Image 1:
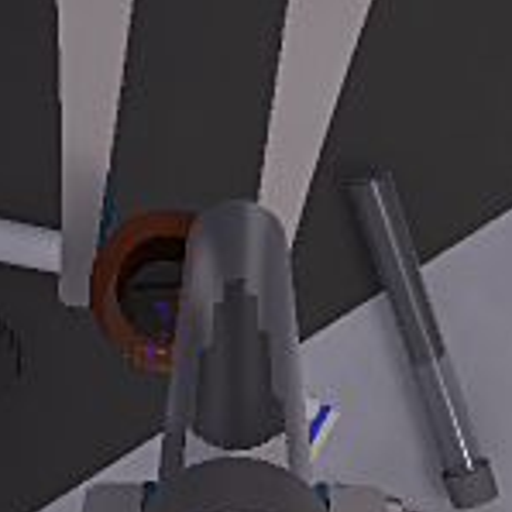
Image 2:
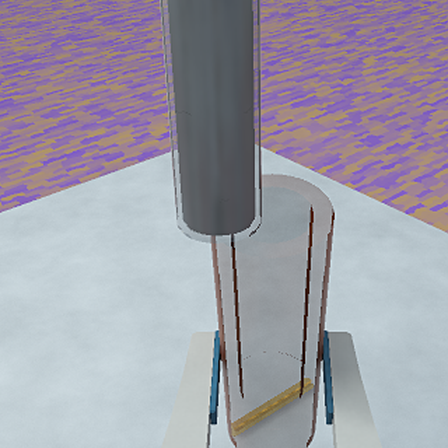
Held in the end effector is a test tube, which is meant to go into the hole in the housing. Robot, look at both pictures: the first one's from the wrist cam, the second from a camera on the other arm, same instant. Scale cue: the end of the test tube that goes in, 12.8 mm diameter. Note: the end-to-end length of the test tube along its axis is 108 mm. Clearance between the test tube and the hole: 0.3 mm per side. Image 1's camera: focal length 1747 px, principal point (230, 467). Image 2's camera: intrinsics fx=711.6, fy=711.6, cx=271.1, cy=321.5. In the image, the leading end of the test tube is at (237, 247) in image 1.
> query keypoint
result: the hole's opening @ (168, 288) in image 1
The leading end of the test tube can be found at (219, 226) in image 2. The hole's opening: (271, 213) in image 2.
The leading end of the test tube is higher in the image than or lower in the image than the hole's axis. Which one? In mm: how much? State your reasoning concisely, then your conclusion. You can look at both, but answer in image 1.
Tip at (237, 247), hole at (168, 288)
Gap along the axis ≈ 2.7 mm
Pushed straight in, it lands at (236, 249)
Its miss has a component of 38.7 px up in the image
Scale that way ≈ 7.87 px/mm
Offset = 38.7 / 7.87 = 4.9 mm
=> higher, 4.9 mm

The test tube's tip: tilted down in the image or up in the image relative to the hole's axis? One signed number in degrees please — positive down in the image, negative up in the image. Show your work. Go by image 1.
Tip at (237, 247)
50 mm back along its center line: (236, 366)
If it were straight, that would be at (261, 208)
The difference has a component of 156.9 px down in the image
At about 10.21 px/mm, that's 156.9 / 10.21 = 15.4 mm
Its rear end leans asin(15.4 / 50) = 18° that way, so its tip points up in the image
=> -18

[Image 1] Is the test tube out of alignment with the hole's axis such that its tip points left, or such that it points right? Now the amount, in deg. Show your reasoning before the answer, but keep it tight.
Tip at (237, 247)
50 mm back along its center line: (236, 366)
If it were straight, that would be at (261, 208)
The difference has a component of 23.4 px left
At about 10.15 px/mm, that's 23.4 / 10.15 = 2.3 mm
Its rear end leans asin(2.3 / 50) = 3° that way, so its tip points right
=> right, 3°
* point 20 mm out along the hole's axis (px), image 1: (169, 278)
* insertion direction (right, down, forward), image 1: [-0.04, -0.05, 1.00]
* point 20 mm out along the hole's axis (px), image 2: (271, 103)
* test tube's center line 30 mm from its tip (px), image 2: (210, 13)
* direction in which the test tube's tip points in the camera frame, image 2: [0.00, 0.85, 0.53]
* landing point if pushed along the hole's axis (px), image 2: (220, 240)
